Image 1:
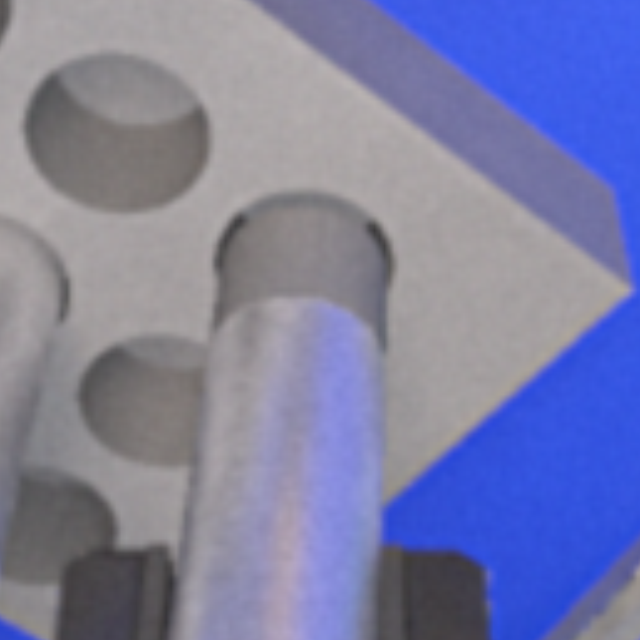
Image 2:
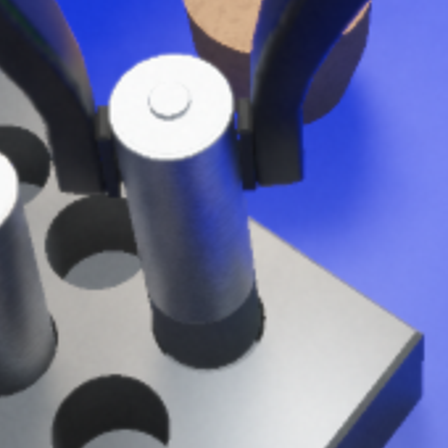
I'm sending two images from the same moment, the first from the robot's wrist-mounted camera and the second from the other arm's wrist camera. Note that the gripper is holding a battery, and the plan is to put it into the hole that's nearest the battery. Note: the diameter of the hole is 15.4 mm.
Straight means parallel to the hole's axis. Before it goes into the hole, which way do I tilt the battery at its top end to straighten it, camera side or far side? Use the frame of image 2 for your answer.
Far side
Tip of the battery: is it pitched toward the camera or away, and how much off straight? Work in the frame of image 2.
Away, 2°
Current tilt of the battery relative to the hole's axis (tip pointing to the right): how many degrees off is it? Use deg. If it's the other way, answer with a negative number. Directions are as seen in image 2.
1
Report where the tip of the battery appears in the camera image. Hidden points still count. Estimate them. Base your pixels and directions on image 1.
[303, 272]
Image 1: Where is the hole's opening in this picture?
[304, 265]
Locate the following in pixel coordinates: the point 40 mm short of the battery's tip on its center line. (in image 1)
[273, 629]
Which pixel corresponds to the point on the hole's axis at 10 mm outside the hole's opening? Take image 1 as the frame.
[300, 336]
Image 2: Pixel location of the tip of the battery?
[208, 320]
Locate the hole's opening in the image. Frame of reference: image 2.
[208, 319]
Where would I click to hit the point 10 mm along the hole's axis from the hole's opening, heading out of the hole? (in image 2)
[203, 278]
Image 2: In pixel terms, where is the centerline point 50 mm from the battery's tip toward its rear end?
[170, 104]
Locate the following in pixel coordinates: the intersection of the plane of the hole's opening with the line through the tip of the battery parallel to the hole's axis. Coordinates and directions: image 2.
[208, 321]
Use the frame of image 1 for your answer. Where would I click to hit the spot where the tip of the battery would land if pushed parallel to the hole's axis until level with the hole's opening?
[303, 269]
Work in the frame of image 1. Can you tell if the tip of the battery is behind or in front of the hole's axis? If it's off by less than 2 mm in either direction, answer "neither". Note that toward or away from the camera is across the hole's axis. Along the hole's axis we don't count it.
neither
